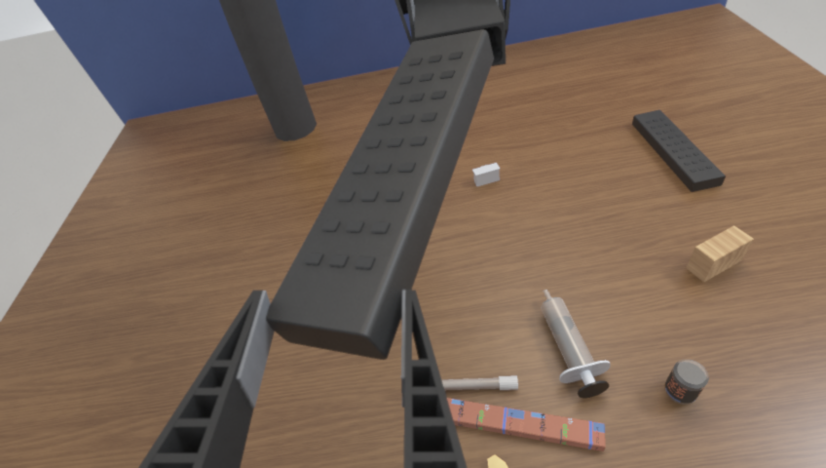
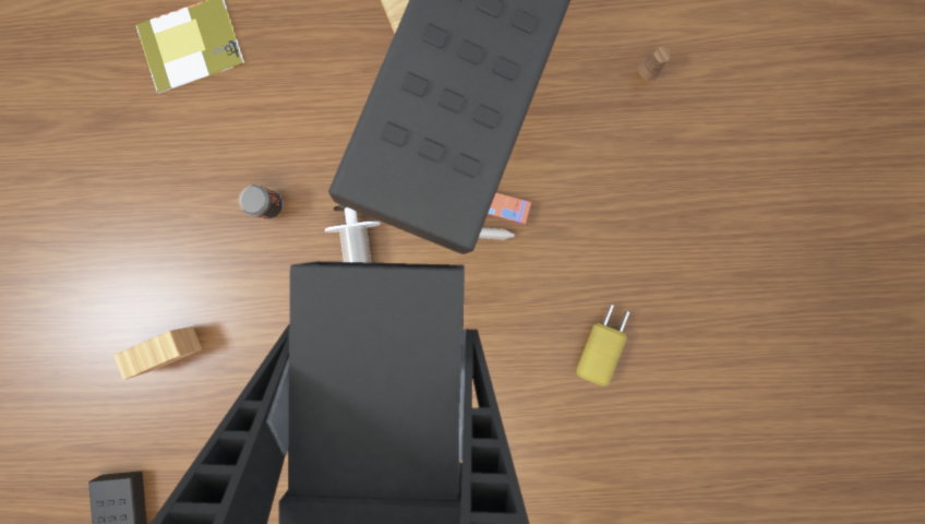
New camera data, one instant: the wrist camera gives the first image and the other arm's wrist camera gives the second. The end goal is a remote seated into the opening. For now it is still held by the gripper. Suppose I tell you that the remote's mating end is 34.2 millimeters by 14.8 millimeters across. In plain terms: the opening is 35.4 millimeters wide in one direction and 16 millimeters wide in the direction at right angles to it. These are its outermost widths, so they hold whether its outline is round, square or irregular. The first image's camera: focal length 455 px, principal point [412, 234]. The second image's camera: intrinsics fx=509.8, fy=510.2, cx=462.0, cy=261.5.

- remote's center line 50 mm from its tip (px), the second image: [478, 33]

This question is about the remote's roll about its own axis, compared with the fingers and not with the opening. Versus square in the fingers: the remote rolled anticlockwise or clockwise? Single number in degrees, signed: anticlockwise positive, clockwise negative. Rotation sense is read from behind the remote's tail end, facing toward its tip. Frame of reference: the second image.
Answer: 21
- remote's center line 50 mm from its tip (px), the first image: [416, 130]
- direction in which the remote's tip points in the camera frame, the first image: [0.30, -0.79, 0.54]
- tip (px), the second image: [400, 225]
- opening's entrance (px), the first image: [461, 51]
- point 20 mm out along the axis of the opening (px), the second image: [385, 180]
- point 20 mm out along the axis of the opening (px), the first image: [465, 70]

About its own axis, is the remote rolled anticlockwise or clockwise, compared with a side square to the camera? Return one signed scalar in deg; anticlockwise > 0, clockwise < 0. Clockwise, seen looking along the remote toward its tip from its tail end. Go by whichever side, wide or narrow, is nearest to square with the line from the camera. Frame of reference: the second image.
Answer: -1

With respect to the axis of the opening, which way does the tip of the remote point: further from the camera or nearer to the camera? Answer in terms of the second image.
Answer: nearer

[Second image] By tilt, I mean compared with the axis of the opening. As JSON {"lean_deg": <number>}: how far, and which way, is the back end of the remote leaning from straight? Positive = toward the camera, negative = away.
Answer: {"lean_deg": -6}
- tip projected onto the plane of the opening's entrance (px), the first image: [450, 43]

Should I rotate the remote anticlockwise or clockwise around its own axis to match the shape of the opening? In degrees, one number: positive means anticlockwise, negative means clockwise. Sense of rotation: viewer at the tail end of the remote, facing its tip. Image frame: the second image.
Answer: -9

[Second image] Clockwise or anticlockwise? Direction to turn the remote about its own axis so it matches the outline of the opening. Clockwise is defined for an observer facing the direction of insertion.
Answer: clockwise
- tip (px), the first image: [451, 51]

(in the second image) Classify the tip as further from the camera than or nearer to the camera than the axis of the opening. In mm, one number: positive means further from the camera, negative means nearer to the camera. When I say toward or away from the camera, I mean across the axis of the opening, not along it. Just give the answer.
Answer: -5

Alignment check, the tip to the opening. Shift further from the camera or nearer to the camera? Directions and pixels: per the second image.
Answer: further
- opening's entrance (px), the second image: [383, 264]
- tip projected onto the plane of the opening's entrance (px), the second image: [400, 266]
